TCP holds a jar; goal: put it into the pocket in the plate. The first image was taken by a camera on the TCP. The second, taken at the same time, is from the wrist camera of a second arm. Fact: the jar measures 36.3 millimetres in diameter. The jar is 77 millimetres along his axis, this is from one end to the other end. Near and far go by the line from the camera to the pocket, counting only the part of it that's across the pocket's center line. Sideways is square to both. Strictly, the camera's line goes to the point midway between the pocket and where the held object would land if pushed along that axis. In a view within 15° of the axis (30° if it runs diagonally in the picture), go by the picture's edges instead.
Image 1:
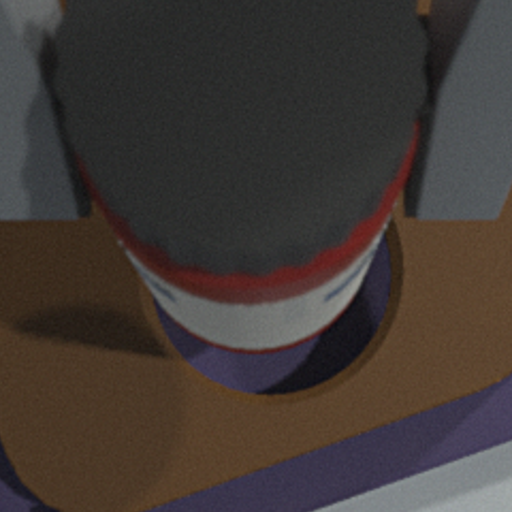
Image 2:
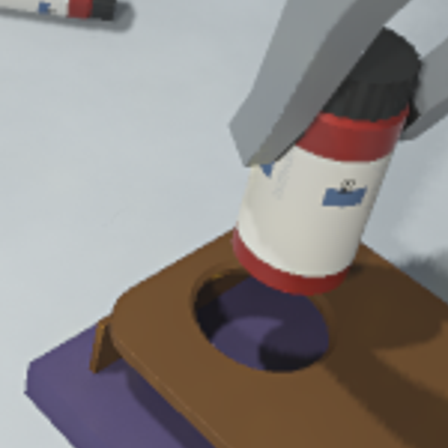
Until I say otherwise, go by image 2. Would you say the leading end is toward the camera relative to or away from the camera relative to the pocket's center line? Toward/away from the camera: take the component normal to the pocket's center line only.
away
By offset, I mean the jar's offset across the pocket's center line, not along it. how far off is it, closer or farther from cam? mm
farther, 1.6 mm
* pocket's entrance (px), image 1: [270, 271]
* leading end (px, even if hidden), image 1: [254, 240]
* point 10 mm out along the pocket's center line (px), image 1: [270, 260]
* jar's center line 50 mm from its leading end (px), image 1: [247, 148]
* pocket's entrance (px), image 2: [263, 312]
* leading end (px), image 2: [288, 256]
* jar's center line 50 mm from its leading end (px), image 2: [330, 127]
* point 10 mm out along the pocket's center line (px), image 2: [270, 291]
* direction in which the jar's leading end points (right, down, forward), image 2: [-0.12, 0.82, 0.56]
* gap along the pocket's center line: 25.0 mm
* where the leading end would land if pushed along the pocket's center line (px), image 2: [270, 311]
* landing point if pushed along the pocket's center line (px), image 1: [256, 270]
